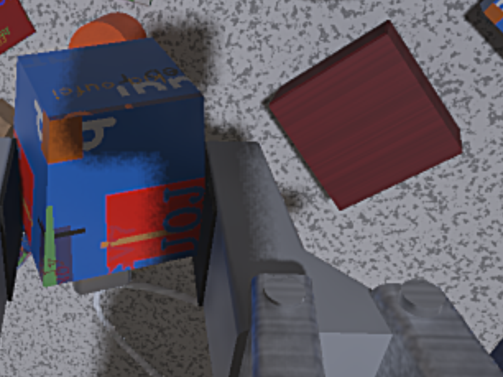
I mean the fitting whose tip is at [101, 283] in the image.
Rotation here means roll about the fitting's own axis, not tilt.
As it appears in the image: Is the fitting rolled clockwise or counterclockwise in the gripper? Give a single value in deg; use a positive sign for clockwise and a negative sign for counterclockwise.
-19

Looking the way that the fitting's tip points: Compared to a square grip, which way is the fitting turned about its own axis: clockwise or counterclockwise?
counterclockwise

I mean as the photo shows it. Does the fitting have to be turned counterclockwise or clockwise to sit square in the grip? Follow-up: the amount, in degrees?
19 degrees clockwise

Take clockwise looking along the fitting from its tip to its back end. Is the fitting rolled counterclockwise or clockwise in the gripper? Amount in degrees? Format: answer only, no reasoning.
19 degrees clockwise
